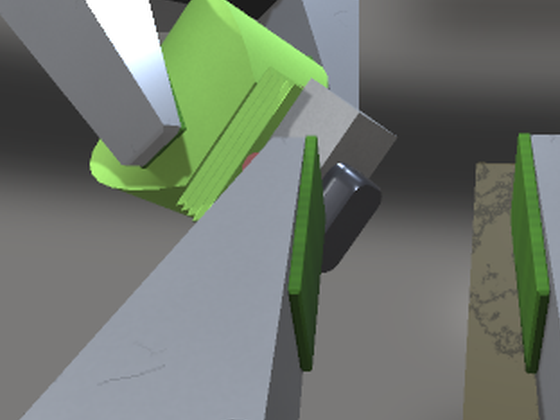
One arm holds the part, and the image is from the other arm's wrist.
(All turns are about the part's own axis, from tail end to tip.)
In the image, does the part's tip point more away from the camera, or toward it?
Toward

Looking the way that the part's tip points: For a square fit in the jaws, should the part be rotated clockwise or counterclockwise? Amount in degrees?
16.7° clockwise

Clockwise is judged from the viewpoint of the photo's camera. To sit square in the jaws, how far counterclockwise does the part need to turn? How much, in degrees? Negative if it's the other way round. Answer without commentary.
+16.7

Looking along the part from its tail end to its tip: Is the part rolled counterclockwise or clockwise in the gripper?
Counterclockwise
